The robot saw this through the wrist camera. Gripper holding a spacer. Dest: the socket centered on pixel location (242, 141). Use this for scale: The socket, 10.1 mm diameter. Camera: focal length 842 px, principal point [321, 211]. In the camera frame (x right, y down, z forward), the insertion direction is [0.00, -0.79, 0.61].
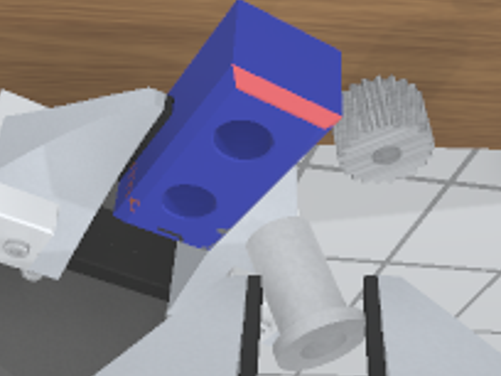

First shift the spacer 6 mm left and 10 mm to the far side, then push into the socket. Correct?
Not yet. Tilt the spacer's back end 21.6° left and 3.7° to the near side, pivoting on its tip. Then make that move, and push it straight in.
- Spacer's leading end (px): [278, 237]
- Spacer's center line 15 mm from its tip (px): [316, 326]
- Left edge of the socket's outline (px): [213, 140]
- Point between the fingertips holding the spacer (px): [312, 285]
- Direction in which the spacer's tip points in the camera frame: [-0.36, -0.79, 0.49]
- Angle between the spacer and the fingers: 28.7°
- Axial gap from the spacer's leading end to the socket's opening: 27 mm
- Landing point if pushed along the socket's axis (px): [283, 104]
